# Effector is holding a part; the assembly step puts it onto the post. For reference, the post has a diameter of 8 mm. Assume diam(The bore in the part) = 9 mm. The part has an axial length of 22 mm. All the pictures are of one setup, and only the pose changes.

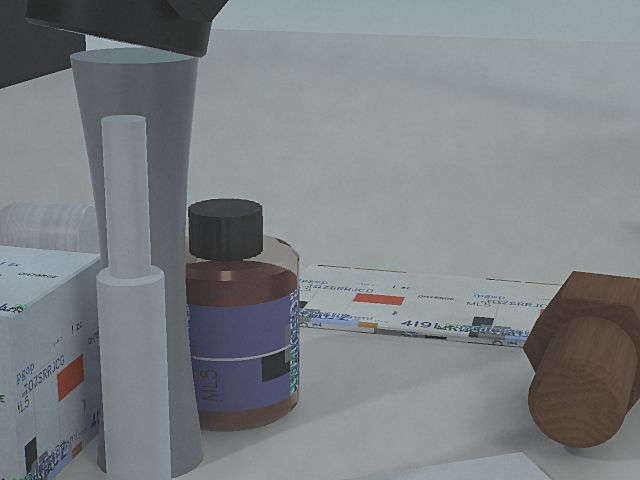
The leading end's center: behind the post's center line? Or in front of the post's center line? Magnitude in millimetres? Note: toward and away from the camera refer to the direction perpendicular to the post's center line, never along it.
1.1 mm in front
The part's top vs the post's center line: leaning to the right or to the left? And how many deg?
12.3° right

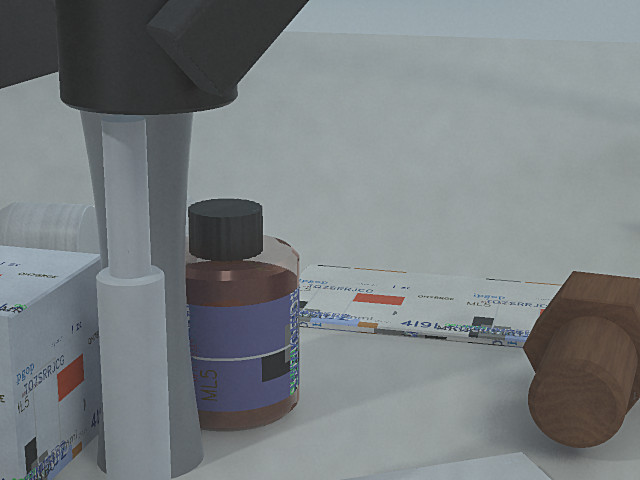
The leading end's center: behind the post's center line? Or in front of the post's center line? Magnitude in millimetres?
1.3 mm behind
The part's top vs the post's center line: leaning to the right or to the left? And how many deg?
0.0°

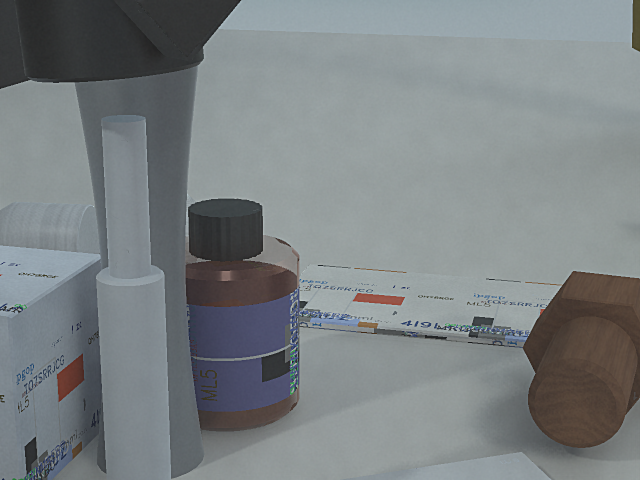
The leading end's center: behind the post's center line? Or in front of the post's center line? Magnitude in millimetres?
1.5 mm behind
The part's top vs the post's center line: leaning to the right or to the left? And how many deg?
4.4° left
